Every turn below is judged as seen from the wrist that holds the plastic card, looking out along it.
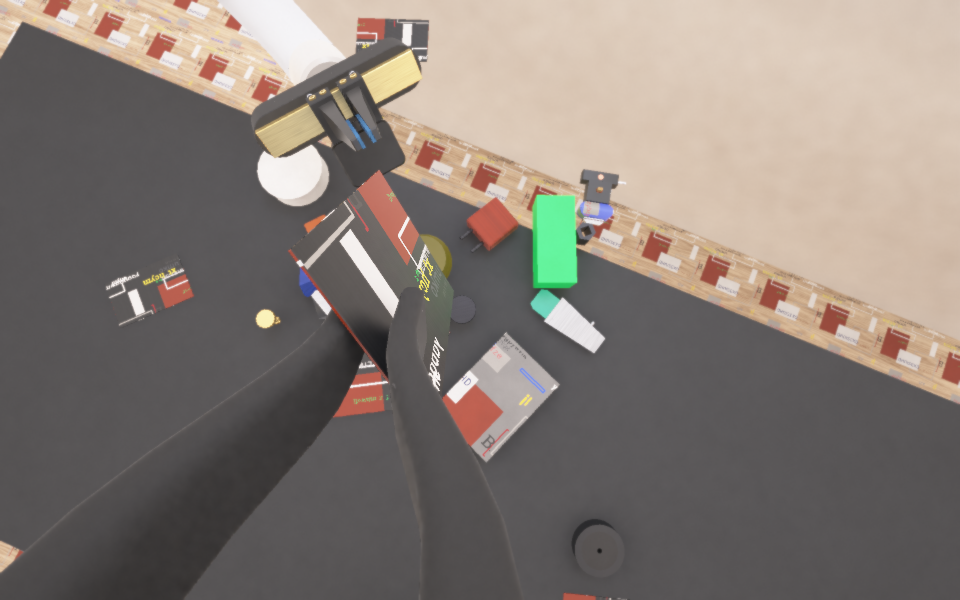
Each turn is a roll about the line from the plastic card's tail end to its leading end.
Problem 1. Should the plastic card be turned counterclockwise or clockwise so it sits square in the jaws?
Clockwise

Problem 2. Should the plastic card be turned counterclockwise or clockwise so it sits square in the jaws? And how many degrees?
28° clockwise
